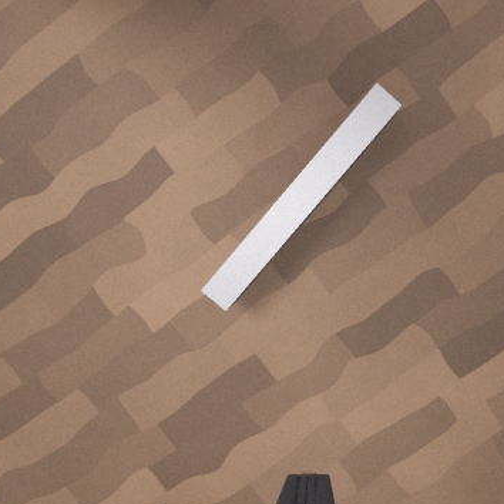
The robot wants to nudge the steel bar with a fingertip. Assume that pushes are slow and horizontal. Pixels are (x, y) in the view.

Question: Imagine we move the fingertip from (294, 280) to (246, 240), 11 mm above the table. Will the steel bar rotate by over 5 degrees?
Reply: Yes
